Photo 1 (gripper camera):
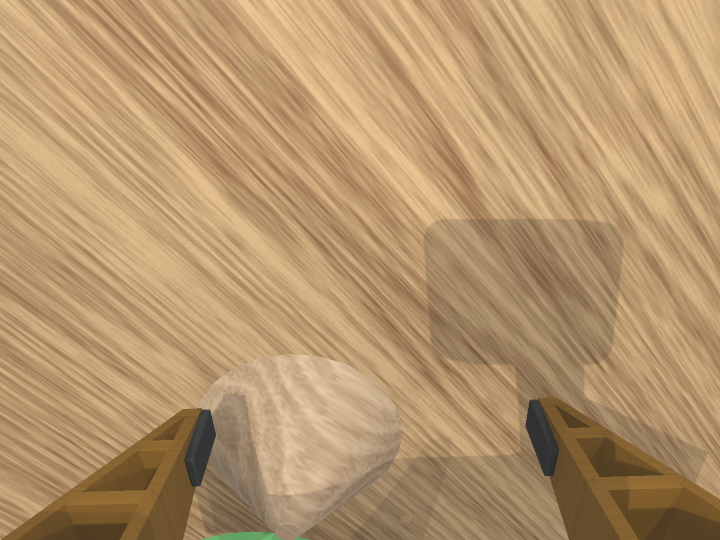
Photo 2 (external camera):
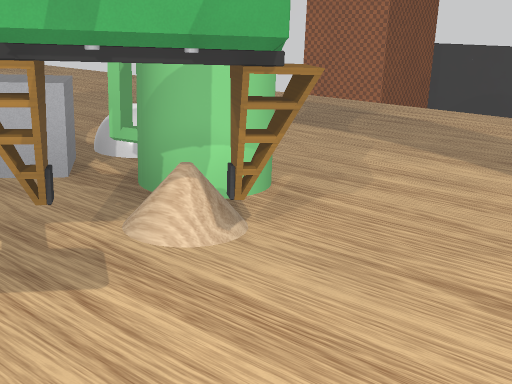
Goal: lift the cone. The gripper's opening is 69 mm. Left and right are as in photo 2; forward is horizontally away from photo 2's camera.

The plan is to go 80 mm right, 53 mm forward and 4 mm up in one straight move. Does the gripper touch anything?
Yes.
